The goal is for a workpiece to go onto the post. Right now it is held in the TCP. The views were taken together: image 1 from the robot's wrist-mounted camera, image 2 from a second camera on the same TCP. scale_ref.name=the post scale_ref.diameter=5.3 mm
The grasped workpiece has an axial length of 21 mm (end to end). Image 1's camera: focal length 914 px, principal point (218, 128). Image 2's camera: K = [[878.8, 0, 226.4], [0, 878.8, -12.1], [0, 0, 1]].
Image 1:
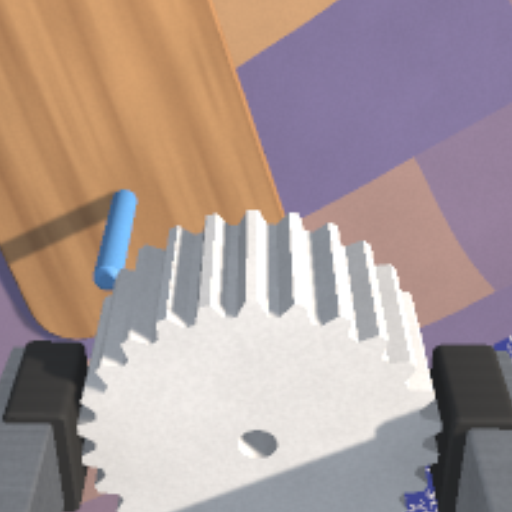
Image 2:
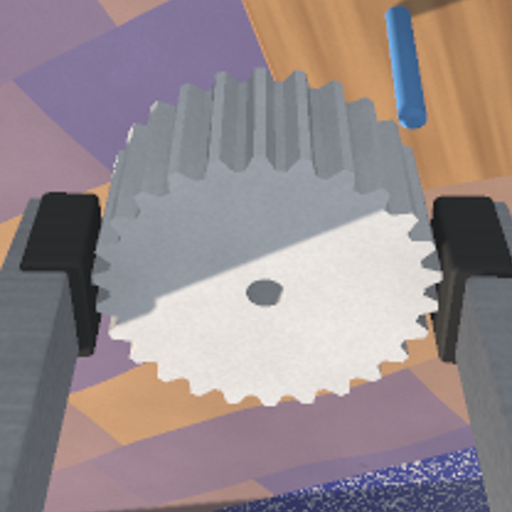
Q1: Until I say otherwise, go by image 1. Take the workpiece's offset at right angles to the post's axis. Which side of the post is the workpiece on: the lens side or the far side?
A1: the lens side

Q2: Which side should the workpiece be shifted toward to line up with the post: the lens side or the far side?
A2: the far side

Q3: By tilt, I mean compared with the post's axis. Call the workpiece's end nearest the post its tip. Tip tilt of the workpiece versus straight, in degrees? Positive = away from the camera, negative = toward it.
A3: -7.0°

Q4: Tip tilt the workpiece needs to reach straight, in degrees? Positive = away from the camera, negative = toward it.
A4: +7.0°

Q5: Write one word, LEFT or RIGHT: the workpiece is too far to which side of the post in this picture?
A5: RIGHT

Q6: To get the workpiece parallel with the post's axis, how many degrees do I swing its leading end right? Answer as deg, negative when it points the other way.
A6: -1.4

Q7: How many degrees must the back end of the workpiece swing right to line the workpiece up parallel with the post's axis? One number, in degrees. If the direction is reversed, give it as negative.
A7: +1.4

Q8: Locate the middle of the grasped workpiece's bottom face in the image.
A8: (257, 342)

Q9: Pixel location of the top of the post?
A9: (106, 281)

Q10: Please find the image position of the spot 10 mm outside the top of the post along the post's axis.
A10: (100, 312)

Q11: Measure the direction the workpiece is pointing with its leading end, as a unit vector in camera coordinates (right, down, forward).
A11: [0.04, -0.48, 0.88]

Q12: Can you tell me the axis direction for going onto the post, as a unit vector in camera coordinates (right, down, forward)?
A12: [0.00, -0.37, 0.93]

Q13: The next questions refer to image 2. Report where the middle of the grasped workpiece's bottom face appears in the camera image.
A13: (265, 194)

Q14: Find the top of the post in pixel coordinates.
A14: (413, 123)

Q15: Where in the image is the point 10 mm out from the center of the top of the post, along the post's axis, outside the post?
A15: (419, 163)

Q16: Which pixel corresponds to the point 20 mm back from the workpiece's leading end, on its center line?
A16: (265, 286)

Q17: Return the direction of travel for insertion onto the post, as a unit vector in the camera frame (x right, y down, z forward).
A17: [0.07, -0.58, 0.81]

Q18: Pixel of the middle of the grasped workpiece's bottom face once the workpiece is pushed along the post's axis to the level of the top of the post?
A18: (268, 117)

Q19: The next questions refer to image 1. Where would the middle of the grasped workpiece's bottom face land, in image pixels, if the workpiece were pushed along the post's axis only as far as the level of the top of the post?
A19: (253, 281)

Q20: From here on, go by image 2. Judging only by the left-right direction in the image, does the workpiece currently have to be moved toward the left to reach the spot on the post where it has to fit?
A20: No

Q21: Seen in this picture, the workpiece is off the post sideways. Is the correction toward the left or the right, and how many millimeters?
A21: Toward the right, 26.7 mm
